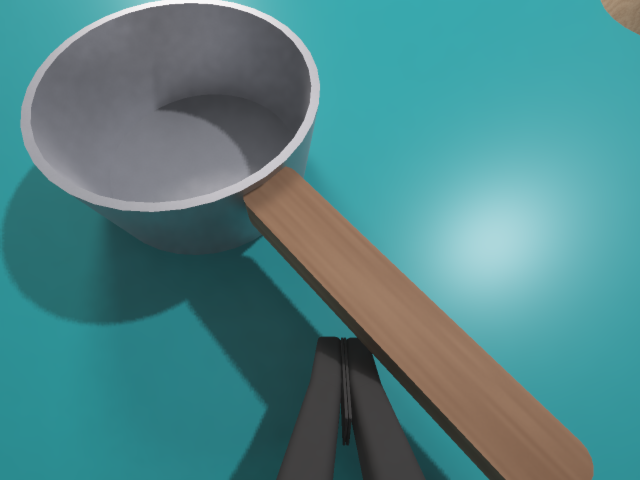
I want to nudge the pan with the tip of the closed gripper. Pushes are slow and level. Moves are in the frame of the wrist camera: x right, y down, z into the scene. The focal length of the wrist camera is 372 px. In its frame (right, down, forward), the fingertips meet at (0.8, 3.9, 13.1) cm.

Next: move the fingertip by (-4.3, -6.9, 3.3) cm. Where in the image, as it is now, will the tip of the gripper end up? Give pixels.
(241, 171)

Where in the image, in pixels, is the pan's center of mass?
(210, 153)

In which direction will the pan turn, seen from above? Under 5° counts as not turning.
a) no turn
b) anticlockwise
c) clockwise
b

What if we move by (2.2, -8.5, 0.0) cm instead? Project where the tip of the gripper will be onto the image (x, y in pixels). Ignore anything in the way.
(404, 108)

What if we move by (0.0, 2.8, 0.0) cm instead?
(342, 429)
